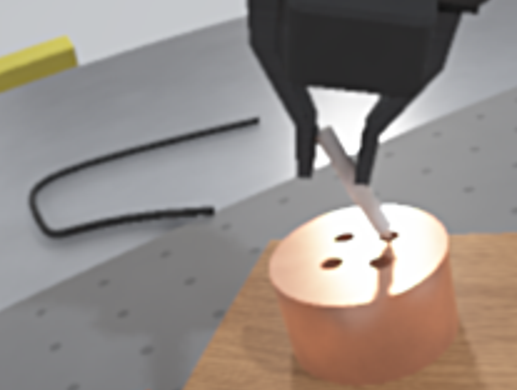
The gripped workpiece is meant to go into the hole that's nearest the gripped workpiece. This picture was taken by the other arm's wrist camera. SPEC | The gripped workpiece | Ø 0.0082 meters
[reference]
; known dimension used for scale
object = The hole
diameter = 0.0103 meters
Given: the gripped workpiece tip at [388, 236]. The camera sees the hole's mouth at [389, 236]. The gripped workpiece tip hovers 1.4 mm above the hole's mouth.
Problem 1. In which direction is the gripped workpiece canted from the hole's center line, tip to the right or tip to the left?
Right

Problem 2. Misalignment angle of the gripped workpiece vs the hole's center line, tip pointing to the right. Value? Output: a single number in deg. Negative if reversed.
20

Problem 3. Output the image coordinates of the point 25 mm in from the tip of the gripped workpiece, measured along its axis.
[358, 188]

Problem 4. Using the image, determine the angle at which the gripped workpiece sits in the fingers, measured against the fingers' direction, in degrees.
35

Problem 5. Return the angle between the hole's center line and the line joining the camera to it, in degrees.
60

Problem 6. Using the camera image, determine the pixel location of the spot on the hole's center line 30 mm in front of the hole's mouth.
[377, 171]

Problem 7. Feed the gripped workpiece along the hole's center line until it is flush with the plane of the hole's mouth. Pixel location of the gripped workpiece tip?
[389, 239]

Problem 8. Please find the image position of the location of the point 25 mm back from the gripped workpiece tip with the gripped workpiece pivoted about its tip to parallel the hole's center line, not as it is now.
[379, 182]
